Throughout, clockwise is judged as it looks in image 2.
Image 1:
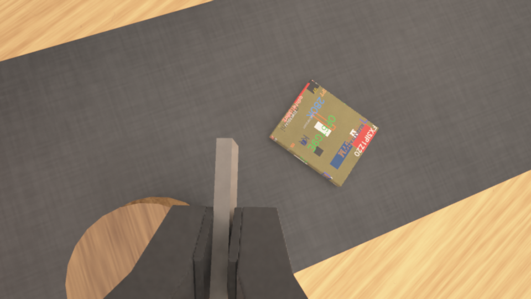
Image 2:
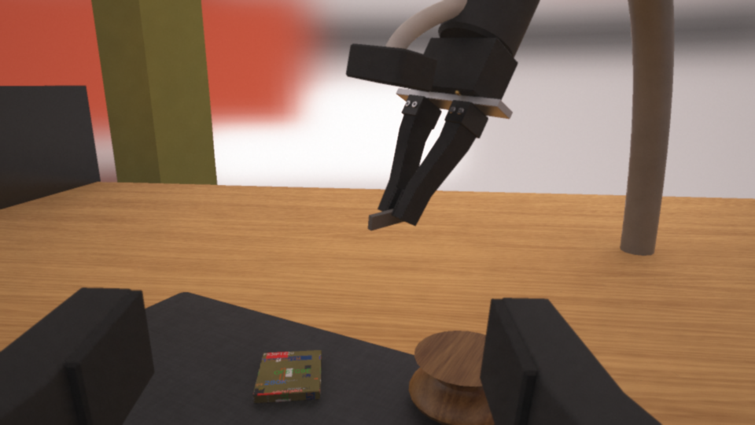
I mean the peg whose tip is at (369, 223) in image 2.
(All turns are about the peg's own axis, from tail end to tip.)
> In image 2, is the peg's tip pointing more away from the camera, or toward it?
Toward

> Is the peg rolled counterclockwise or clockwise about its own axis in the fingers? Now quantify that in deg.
Clockwise, 6°

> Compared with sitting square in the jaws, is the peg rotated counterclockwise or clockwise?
Clockwise
